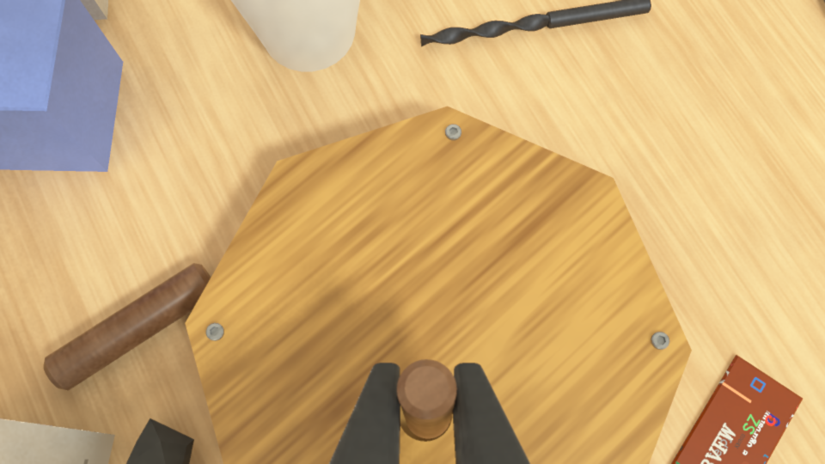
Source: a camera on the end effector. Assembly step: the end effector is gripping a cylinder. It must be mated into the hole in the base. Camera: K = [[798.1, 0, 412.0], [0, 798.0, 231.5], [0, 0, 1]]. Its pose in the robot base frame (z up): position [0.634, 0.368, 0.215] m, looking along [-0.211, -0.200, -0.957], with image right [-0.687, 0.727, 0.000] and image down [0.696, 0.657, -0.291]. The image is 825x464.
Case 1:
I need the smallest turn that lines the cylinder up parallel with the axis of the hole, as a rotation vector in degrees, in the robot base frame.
[-2, 0, 0]

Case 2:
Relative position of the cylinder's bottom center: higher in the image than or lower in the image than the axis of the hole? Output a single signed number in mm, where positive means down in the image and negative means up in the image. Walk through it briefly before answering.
Bottom at (427, 415), hole at (425, 412)
Gap along the axis ≈ 5.2 mm
Pushed straight in, it lands at (427, 417)
Its miss has a component of 4.2 px down in the image
Scale that way ≈ 4.28 px/mm
Offset = 4.2 / 4.28 = 1.0 mm
Final answer: 1.0

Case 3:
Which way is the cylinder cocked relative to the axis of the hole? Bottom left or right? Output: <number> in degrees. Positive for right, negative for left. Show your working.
Bottom at (427, 415)
30 mm back along its center line: (427, 399)
If it were straight, that would be at (430, 404)
The difference has a component of 3.5 px left
At about 5.08 px/mm, that's 3.5 / 5.08 = 0.7 mm
Its back end leans asin(0.7 / 30) = 1° that way, so its bottom points right
Final answer: 1

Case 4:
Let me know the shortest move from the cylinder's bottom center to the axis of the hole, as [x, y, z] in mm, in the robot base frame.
[-0.3, -1.1, 0.0]

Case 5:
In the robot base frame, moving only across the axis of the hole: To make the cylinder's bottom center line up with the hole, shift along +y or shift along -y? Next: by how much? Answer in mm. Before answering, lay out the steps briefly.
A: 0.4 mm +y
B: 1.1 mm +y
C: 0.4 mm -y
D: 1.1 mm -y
Move right ≈ -0.6 mm, along [-0.69, 0.73, 0.00]
Move down in the image ≈ -1.0 mm, along [0.73, 0.69, 0.00]
y: -0.6 × 0.73 + -1.0 × 0.69 = -1.1 mm
Final answer: D

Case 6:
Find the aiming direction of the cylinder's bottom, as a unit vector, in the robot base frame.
[0.01, 0.04, -1.00]

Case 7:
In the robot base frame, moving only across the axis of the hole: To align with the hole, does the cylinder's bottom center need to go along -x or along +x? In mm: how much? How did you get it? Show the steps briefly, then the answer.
Move right ≈ -0.6 mm, along [-0.69, 0.73, 0.00]
Move down in the image ≈ -1.0 mm, along [0.73, 0.69, 0.00]
x: -0.6 × -0.69 + -1.0 × 0.73 = -0.3 mm
Final answer: 0.3 mm -x

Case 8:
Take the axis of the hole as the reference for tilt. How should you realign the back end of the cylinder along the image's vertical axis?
Tilt it down
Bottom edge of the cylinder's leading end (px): (428, 432)
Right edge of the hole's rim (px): (452, 412)
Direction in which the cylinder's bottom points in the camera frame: [0.02, 0.32, 0.95]
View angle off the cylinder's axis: 6 degrees
